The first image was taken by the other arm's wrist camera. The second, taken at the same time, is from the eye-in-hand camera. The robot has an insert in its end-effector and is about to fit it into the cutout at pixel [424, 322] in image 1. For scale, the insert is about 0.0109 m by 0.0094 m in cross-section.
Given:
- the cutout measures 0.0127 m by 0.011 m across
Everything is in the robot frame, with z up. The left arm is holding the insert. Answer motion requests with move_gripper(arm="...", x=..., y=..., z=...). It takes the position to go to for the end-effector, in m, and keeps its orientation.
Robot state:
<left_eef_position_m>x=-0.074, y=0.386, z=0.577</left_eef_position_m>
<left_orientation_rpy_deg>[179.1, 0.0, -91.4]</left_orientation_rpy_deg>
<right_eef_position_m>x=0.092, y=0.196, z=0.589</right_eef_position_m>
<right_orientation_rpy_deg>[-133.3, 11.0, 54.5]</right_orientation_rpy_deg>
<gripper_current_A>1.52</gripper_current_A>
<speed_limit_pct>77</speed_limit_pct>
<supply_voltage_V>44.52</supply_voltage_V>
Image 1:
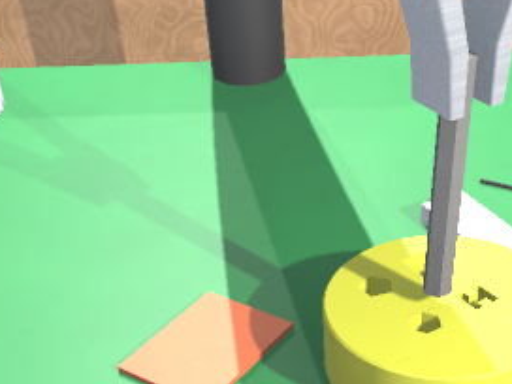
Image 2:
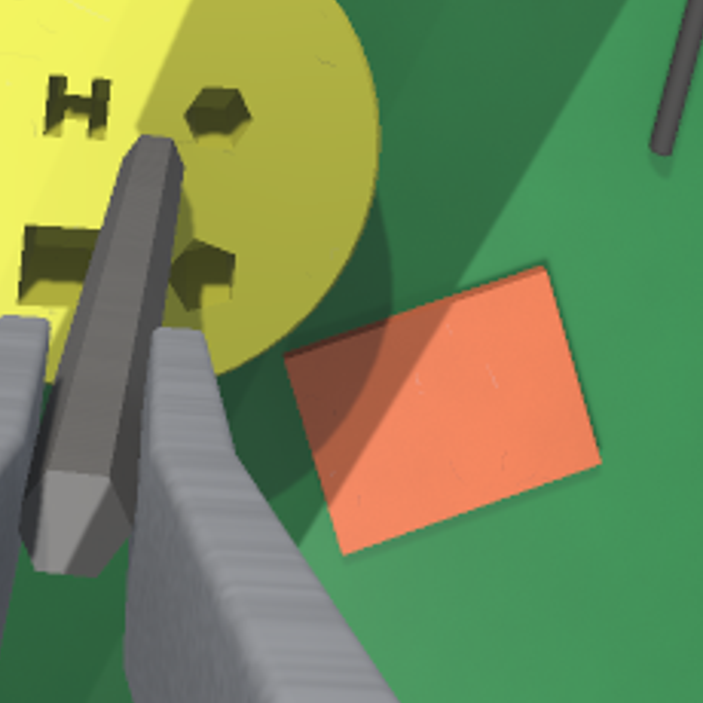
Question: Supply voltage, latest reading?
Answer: 44.52 V

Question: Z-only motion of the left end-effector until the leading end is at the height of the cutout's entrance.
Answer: move_gripper(arm="left", x=-0.074, y=0.386, z=0.571)
